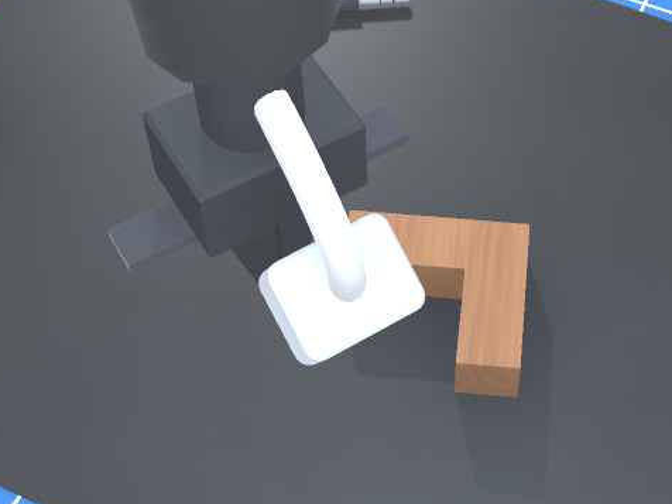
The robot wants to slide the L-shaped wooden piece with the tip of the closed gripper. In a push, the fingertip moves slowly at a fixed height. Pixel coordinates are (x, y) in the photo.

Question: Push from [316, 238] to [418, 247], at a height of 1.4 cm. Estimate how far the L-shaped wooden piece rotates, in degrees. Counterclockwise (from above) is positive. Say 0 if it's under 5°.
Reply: -16
